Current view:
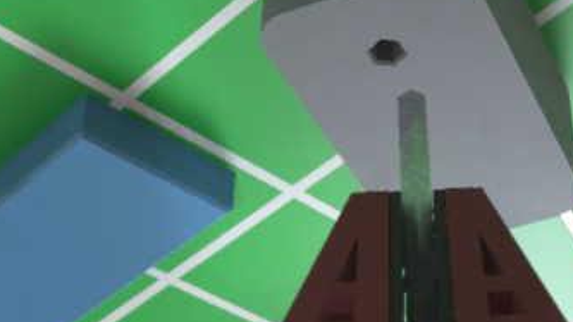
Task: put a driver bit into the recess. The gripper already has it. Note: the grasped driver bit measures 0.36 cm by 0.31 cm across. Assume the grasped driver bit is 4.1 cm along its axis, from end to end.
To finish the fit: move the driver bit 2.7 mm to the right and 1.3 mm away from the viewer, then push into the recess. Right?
No. That move goes the wrong way. Swing the driver bit's back end 14.1° away from the viewer, pivoting on its tip. Turn it 19.4° anticlockwise, as seen from its back end. Shift the driver bit 2.7 mm to the left and 1.3 mm away from the viewer. Then guide it straight in.
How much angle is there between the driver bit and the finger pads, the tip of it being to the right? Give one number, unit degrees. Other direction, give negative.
-0.4
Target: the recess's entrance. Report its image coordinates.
(387, 52)
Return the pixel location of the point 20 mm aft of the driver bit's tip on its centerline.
(417, 210)
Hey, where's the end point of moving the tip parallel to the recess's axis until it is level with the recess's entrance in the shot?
(409, 44)
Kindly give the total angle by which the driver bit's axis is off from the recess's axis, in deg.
14.1°
